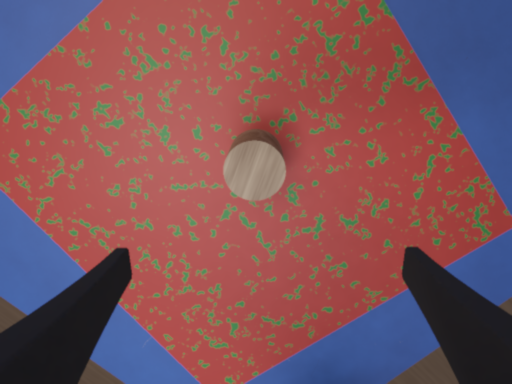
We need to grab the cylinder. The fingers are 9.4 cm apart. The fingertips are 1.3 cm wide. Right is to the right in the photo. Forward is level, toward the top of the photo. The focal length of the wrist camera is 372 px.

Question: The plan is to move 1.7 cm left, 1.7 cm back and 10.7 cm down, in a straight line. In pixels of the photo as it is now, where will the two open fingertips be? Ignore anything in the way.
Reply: (164, 199) and (313, 198)

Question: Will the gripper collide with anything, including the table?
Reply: No

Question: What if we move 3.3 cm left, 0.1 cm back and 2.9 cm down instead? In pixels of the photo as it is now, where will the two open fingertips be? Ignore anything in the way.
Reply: (76, 229) and (297, 228)
